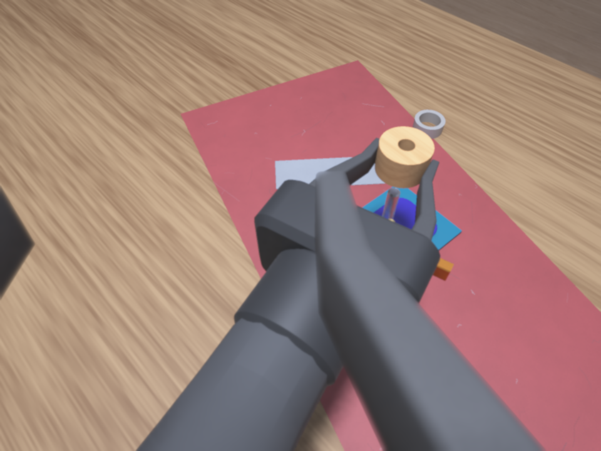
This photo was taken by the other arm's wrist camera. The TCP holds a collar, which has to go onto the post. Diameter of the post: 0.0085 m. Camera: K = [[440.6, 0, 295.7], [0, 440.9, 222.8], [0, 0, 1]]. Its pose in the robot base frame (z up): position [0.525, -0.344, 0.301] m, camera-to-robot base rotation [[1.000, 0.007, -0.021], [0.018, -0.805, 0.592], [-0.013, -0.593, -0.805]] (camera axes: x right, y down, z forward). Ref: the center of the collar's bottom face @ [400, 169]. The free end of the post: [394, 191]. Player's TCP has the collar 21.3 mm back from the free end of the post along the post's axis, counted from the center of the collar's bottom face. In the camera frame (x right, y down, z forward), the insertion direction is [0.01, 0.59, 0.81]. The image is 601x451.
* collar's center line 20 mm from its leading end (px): [406, 146]
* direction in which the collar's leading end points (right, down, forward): [0.01, 0.59, 0.81]
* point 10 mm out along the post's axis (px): [396, 181]
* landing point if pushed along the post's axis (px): [394, 190]

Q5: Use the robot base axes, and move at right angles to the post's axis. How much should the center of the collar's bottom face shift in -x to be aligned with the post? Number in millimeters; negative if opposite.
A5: 0.4

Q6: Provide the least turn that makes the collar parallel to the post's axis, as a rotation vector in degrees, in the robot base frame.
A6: [0, 0, 0]

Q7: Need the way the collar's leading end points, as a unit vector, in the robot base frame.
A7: [0.00, 0.00, -1.00]

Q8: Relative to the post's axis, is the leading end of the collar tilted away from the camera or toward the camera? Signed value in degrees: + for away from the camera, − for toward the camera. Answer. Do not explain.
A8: 0

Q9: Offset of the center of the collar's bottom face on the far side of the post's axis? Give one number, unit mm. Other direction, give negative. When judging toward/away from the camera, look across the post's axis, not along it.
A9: 0.7

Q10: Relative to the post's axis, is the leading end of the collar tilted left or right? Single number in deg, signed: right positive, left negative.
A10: 0
